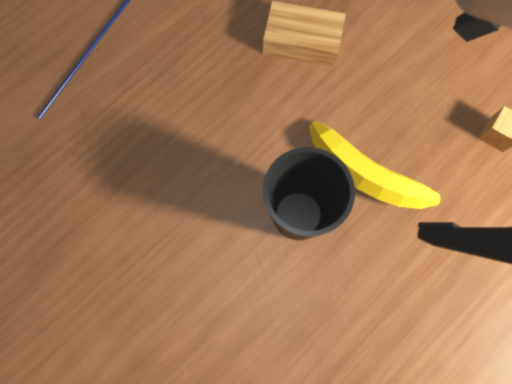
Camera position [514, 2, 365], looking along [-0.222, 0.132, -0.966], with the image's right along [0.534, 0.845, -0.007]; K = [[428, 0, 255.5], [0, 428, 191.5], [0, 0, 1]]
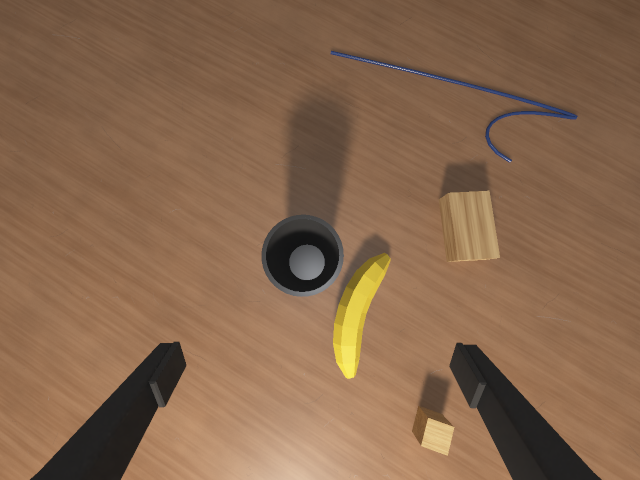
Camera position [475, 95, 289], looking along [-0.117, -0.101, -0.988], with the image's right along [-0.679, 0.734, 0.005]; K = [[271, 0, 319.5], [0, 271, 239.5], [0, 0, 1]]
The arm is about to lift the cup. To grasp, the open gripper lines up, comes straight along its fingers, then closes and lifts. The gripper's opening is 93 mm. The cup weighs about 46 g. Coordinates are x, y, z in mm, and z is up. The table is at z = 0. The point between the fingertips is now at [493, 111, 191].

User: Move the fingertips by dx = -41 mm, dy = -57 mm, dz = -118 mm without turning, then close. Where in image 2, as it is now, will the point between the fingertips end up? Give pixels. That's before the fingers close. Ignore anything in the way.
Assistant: [301, 226]

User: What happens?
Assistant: It's held firmly, and lifts cleanly.

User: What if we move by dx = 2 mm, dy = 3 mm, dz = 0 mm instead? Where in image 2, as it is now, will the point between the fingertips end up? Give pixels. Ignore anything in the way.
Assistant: [320, 364]

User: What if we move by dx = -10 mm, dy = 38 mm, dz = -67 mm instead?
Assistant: [377, 357]

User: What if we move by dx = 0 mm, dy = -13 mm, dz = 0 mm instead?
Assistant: [290, 326]

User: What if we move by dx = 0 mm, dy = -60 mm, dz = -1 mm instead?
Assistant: [201, 238]

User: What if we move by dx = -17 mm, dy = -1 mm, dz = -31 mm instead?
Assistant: [341, 306]

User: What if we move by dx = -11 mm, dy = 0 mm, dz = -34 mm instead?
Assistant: [333, 317]

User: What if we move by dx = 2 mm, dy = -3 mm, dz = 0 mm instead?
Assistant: [306, 351]

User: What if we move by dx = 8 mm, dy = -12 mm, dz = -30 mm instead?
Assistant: [287, 330]
